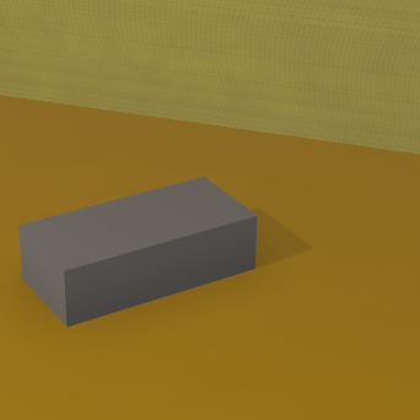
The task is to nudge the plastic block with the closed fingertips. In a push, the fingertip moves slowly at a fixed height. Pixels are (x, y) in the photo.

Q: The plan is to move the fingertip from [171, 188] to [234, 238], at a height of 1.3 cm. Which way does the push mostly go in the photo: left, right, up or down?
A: right

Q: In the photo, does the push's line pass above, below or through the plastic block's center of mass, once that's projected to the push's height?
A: Above it

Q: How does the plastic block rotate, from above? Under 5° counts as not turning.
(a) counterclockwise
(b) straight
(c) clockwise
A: c
